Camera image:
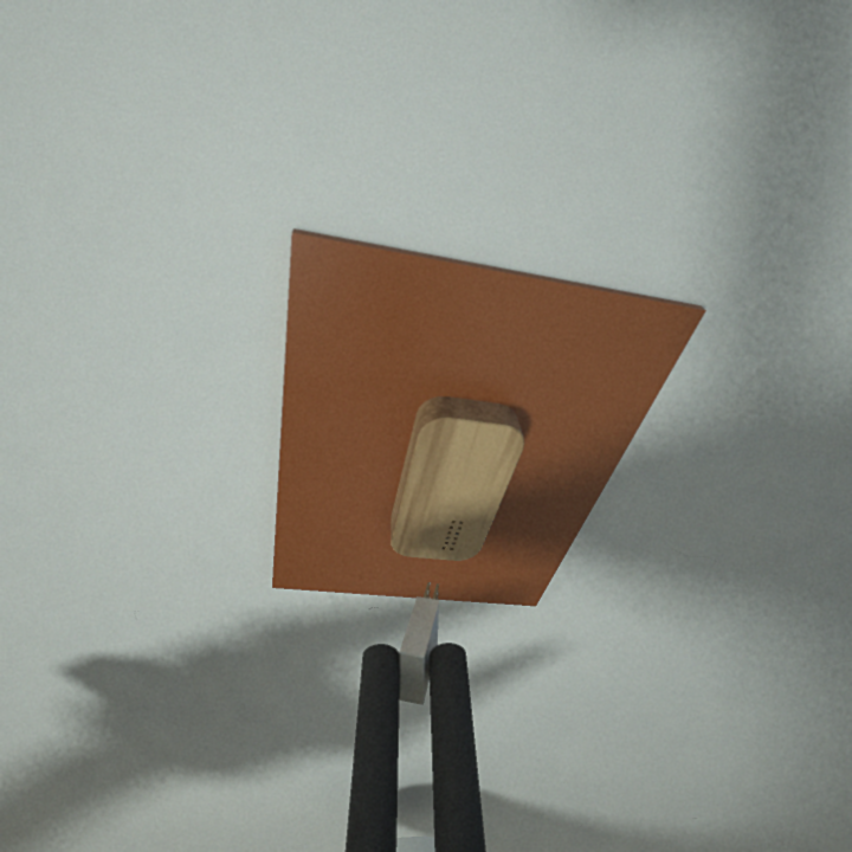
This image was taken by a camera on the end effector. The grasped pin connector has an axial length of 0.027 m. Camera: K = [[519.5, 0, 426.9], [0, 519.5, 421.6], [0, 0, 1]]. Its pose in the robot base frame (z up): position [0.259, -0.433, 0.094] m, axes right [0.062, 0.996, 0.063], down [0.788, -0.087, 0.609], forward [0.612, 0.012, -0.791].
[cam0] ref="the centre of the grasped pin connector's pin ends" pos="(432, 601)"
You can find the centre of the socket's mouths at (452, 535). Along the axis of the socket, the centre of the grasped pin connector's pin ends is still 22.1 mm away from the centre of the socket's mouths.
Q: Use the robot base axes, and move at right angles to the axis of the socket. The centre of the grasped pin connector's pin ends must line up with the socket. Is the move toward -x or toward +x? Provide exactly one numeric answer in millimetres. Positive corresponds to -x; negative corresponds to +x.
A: 1

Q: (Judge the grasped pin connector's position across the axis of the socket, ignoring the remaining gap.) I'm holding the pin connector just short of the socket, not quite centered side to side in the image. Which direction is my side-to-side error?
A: Leftward.

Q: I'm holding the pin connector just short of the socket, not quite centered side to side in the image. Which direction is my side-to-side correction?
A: Rightward.

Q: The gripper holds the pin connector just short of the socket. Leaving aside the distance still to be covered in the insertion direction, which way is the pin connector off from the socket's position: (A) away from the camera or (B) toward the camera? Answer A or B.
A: A

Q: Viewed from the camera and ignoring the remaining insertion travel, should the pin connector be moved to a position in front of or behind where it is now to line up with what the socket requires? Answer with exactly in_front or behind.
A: in_front

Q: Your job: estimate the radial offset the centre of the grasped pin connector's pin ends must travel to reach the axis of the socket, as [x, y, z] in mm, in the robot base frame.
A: [-1.3, 8.0, 0.0]

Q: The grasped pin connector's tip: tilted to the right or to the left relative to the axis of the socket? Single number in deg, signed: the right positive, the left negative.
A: 14

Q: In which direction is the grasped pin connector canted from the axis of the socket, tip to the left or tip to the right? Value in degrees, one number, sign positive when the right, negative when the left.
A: 14

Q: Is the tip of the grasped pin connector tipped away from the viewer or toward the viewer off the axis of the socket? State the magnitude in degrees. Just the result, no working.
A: away, 16°

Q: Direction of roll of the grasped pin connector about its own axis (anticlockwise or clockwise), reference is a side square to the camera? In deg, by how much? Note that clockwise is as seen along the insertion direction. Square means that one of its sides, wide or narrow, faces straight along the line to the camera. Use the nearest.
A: anticlockwise, 10°

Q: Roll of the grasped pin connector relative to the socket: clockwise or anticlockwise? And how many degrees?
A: anticlockwise, 12°

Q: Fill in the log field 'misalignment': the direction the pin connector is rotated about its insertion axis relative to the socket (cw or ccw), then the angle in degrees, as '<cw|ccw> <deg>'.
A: ccw 12

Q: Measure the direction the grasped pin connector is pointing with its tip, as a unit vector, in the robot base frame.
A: [0.26, 0.25, -0.93]

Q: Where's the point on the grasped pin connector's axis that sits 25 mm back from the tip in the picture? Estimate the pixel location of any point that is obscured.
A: (413, 673)

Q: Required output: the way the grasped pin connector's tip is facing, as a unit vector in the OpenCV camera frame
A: [0.20, -0.39, 0.90]

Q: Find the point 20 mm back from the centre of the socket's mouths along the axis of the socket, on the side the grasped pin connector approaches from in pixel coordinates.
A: (459, 590)

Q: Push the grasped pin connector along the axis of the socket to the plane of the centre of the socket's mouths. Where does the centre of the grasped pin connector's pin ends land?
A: (428, 540)
